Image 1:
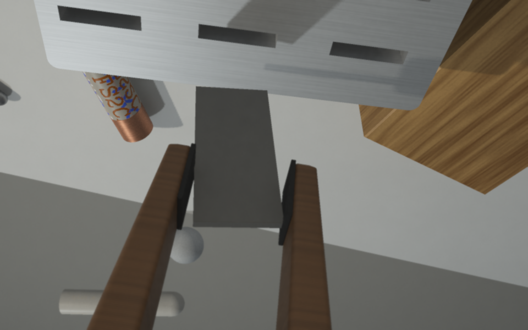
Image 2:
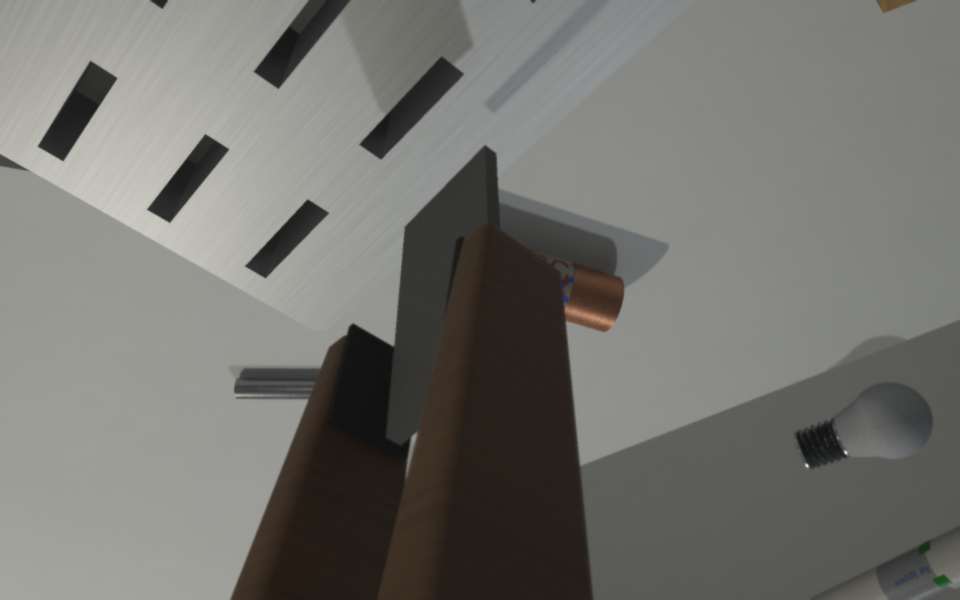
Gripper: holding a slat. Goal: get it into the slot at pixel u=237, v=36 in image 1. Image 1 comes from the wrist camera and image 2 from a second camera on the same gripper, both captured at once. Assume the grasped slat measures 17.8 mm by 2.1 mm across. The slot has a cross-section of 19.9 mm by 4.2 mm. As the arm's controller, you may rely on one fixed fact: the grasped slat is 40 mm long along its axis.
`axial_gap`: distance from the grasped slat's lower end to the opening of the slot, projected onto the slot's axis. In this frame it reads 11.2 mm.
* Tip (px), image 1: (231, 90)
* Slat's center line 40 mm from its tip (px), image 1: (238, 223)
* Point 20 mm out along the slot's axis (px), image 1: (233, 87)
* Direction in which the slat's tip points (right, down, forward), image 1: [-0.08, -0.75, 0.66]
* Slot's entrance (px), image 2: (409, 110)
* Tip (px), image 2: (449, 190)
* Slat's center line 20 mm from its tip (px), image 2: (446, 279)
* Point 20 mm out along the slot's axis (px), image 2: (394, 195)
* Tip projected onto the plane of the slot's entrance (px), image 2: (454, 144)
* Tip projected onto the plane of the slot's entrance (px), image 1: (234, 63)

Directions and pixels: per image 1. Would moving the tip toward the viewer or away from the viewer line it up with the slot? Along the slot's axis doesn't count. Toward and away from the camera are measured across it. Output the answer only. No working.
Toward

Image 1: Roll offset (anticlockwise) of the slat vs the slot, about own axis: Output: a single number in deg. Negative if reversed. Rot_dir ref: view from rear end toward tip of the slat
0.0

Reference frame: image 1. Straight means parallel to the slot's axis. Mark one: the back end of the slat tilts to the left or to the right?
right

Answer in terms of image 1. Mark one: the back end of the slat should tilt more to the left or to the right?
left
